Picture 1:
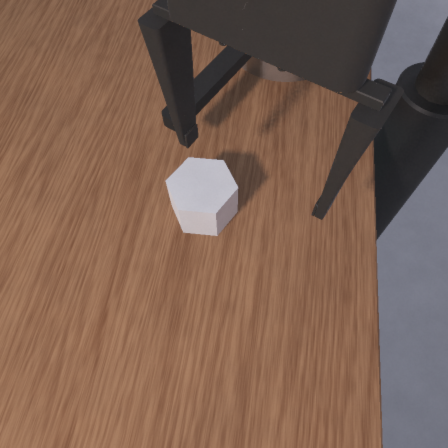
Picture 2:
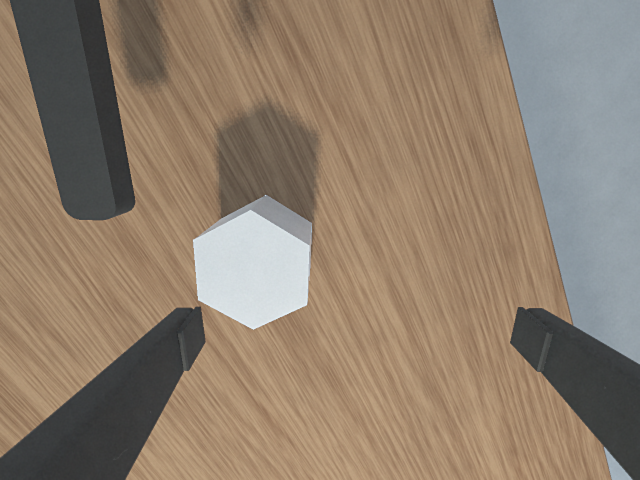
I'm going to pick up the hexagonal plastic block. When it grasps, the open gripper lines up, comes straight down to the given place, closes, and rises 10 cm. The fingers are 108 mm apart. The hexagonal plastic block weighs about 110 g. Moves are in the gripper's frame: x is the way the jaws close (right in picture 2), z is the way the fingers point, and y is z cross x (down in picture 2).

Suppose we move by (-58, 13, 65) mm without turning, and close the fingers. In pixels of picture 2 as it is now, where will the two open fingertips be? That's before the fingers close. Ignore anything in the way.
(147, 278) and (337, 279)

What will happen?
It's held firmly, and lifts cleanly.

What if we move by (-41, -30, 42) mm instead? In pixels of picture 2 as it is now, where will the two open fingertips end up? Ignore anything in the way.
(139, 213) and (379, 213)

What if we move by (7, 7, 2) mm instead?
(228, 336) and (525, 336)
